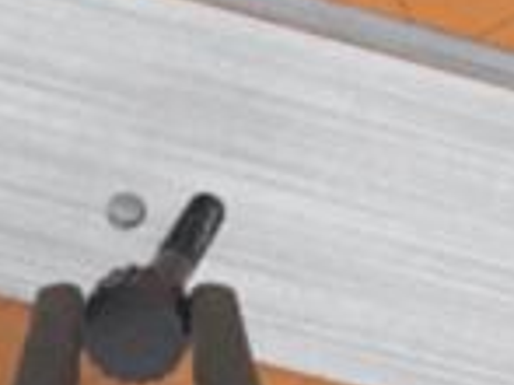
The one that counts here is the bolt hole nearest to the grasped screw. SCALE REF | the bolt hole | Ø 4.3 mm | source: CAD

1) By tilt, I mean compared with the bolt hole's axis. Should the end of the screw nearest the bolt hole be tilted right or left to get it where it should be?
left

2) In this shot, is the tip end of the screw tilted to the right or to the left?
It's tilted to the right.

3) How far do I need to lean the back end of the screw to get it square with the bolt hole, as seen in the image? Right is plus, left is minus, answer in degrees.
15°

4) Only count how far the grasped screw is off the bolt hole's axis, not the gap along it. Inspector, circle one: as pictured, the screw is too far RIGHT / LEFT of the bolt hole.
Right

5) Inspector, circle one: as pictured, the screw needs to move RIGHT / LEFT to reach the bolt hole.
Left

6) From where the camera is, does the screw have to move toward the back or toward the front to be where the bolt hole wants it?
back

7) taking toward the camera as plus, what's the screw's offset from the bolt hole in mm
+3.6 mm
